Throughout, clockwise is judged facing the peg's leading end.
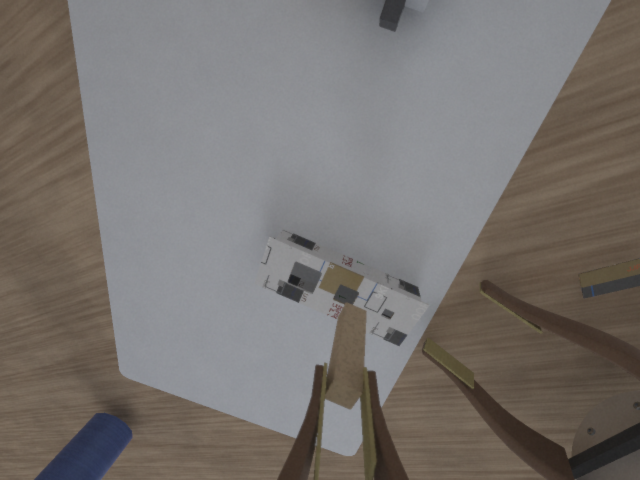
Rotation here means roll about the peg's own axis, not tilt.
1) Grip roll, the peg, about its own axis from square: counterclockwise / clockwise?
counterclockwise
